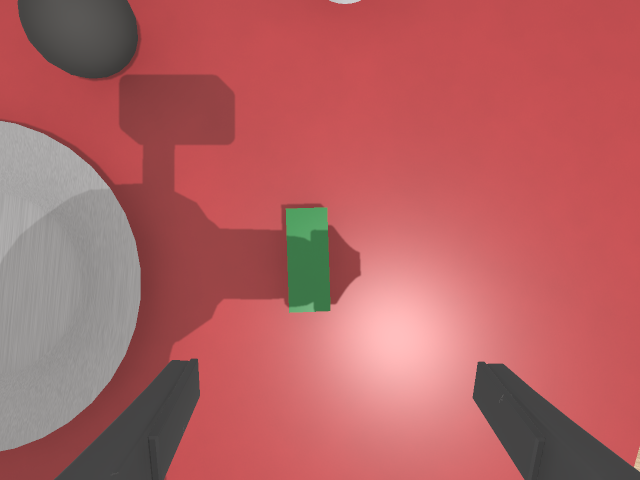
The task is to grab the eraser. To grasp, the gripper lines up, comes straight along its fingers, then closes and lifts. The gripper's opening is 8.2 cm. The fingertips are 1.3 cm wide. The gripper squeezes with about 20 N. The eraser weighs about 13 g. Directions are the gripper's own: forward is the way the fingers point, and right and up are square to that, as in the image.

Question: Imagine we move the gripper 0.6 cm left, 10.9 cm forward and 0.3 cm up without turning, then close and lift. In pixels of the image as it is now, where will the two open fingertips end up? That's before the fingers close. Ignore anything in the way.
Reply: (241, 258) and (385, 261)

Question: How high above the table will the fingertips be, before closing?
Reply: 0.7 cm

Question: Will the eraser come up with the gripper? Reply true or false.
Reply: true
